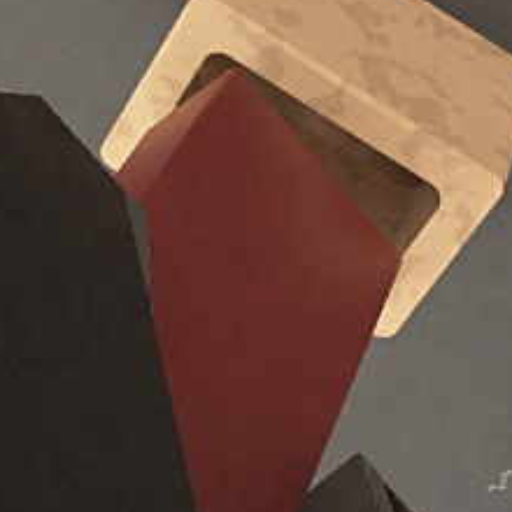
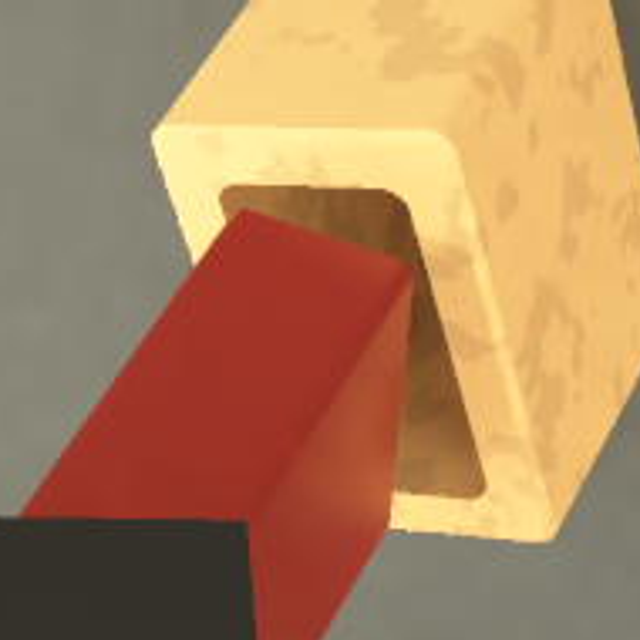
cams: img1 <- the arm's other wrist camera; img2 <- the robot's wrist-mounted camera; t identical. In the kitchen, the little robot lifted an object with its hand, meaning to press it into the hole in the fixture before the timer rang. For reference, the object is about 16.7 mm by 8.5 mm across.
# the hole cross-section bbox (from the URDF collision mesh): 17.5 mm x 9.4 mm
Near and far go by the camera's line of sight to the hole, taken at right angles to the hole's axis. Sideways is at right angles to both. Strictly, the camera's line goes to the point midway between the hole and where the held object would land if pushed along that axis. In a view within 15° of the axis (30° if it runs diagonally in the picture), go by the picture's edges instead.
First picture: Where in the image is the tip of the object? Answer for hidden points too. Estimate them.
(274, 195)
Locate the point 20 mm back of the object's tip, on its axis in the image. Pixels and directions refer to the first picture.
(181, 360)
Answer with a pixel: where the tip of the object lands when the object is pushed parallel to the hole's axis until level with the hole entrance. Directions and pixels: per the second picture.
(336, 340)
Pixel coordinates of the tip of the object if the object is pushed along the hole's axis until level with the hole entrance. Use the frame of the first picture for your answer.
(282, 180)
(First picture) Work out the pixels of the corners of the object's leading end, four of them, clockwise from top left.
(153, 133), (237, 71), (397, 257), (310, 312)
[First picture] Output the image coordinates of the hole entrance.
(293, 173)
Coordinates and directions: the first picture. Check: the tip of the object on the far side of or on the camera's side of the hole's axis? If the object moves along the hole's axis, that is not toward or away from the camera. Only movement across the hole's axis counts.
Far side
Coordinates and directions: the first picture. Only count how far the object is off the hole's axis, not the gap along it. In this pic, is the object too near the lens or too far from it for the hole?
Too far
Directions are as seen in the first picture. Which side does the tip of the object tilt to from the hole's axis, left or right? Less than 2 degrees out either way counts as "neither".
neither
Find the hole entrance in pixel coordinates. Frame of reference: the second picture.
(356, 346)
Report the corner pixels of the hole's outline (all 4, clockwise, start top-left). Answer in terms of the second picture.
(212, 182), (404, 189), (492, 501), (314, 485)
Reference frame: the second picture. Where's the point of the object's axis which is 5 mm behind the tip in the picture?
(271, 440)
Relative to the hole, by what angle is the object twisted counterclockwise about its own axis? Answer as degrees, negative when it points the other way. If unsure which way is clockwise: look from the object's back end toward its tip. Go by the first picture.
-18.8
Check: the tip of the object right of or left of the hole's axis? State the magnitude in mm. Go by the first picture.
Left, 0.4 mm
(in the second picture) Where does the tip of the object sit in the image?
(318, 369)
